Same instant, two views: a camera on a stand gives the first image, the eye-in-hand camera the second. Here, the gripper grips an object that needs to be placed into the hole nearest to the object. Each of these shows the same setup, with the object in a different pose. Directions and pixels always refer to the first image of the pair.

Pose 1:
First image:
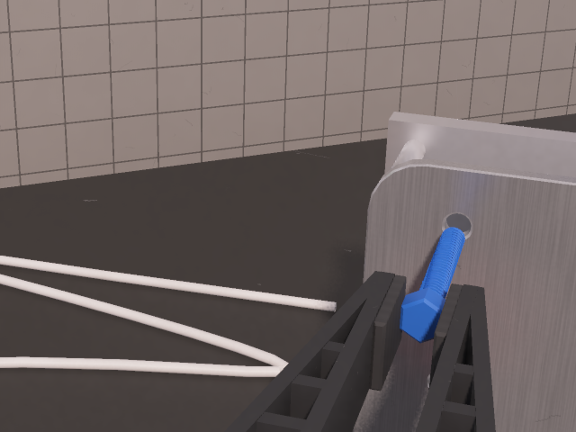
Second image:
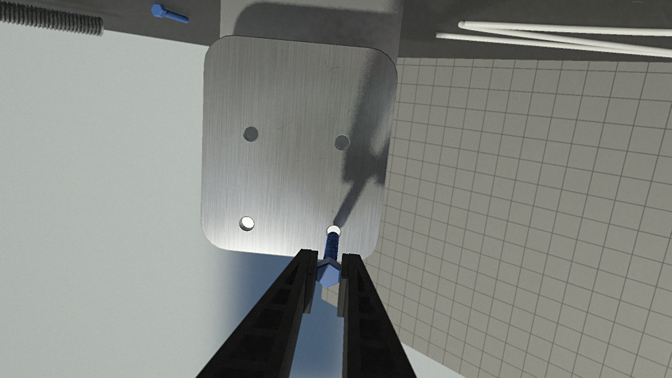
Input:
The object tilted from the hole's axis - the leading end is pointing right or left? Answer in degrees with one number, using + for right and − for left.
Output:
0

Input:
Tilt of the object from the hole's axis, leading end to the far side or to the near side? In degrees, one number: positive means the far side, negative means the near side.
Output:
0

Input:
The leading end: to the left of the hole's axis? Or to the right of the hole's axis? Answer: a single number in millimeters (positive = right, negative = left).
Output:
0

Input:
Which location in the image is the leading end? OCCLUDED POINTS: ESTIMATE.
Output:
[453, 237]

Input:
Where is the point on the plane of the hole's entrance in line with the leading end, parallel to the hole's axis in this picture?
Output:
[457, 226]

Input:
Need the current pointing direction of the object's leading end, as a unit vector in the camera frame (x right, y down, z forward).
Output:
[0.28, -0.38, 0.88]

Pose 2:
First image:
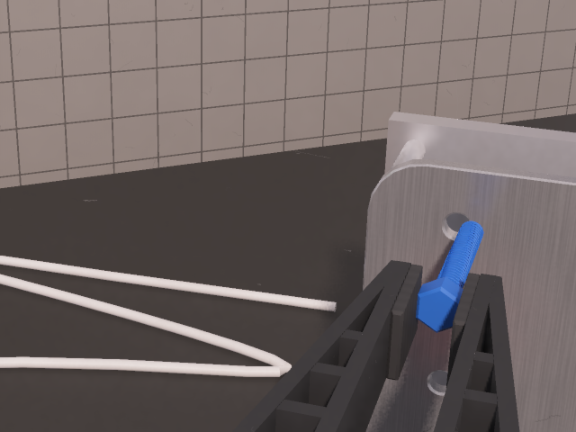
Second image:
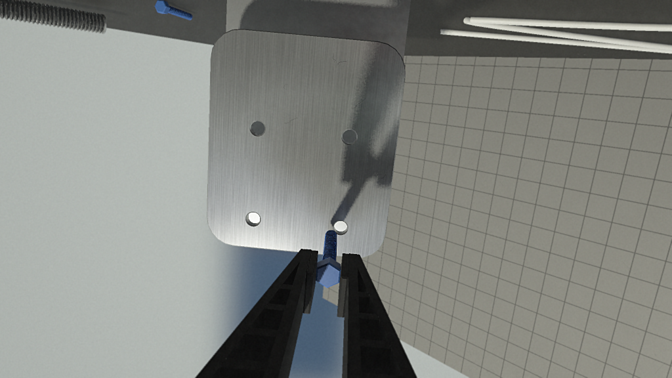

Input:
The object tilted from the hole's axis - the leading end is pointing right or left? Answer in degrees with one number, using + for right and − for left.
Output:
2

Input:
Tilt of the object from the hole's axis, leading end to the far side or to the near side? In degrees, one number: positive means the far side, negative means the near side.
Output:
1

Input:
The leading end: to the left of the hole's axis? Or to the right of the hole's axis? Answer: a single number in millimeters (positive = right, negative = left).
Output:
3

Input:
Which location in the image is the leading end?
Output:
[471, 231]

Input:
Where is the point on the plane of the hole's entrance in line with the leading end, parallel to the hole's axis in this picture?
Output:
[475, 221]

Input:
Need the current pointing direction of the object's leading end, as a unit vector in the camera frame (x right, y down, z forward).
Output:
[0.30, -0.36, 0.88]

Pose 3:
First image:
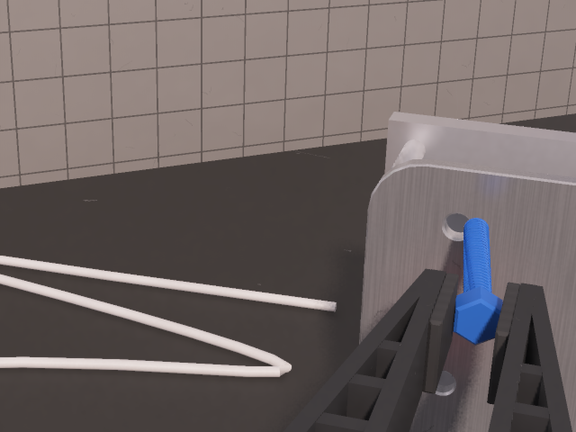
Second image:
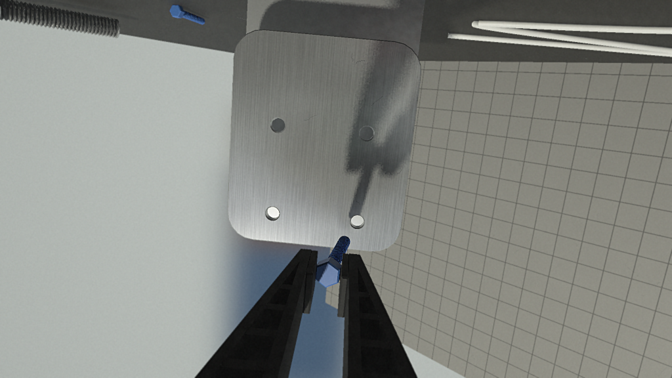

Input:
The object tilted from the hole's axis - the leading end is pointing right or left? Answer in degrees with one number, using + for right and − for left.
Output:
-8

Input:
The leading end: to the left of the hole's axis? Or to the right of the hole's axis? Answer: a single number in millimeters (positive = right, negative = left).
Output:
4

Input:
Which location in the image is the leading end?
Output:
[476, 228]

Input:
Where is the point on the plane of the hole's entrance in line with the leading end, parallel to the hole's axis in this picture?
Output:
[483, 206]

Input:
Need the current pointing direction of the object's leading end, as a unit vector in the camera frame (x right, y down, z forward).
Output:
[0.15, -0.41, 0.90]
